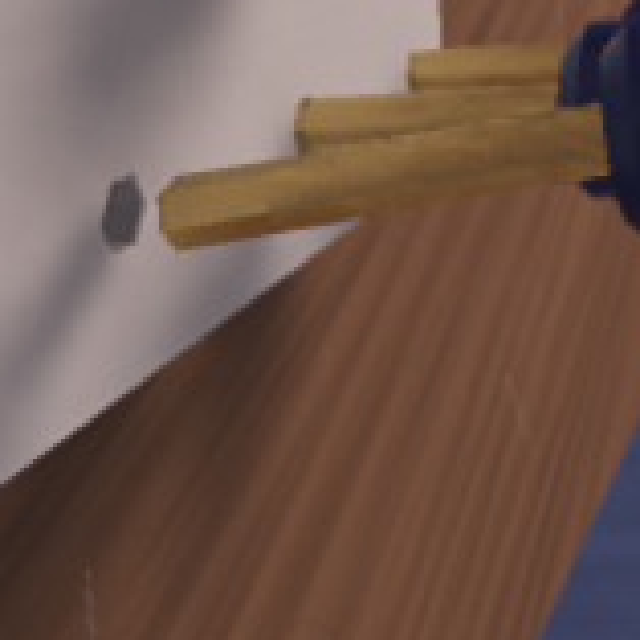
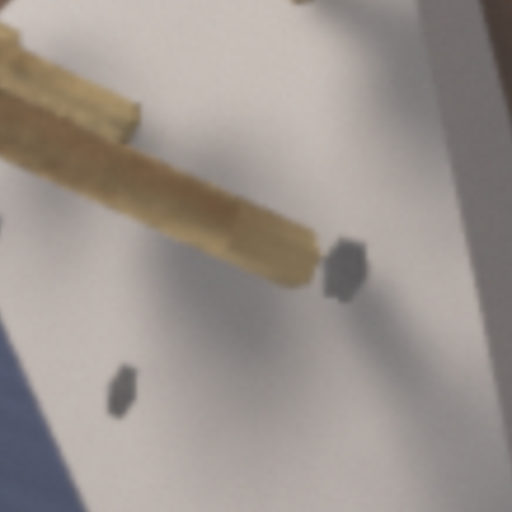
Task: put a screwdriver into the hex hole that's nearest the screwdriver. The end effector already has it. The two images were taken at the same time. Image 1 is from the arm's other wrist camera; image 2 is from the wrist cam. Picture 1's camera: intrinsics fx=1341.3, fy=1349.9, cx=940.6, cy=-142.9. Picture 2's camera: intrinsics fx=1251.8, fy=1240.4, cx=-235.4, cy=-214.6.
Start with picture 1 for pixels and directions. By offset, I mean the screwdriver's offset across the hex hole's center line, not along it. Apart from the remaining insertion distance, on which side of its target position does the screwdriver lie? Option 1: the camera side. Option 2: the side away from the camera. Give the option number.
1
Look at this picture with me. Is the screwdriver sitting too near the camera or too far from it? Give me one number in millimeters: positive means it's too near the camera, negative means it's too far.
+1 mm
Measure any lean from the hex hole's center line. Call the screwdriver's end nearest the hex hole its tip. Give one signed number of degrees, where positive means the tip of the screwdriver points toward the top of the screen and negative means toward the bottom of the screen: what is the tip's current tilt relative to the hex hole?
-6.5
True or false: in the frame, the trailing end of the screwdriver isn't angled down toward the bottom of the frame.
True
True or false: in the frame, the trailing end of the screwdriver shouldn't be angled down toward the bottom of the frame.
False
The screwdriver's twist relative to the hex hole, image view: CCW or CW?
CCW
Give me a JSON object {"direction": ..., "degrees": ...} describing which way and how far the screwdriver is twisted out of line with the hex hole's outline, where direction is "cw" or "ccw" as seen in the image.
{"direction": "ccw", "degrees": 12.8}
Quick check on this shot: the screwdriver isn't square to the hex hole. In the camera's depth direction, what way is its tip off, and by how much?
Toward the camera, 2.0°
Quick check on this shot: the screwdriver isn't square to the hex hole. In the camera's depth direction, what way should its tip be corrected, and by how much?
Away from the camera, 2.0°
